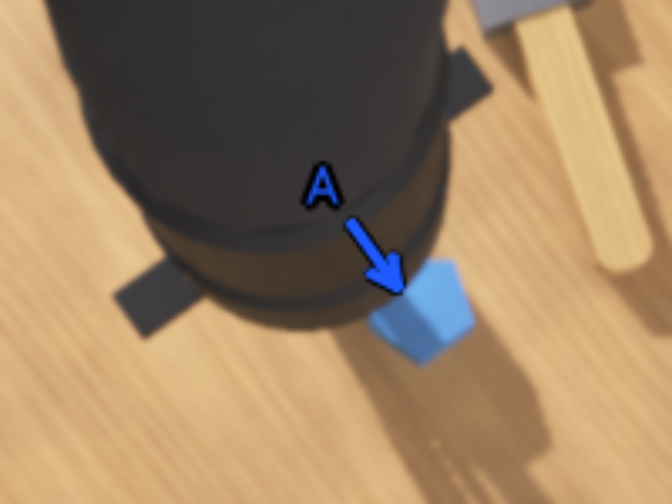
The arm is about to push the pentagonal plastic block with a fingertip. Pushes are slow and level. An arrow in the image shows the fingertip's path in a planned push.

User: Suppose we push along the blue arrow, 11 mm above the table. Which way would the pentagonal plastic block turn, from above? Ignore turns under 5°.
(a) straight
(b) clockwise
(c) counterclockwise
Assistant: a
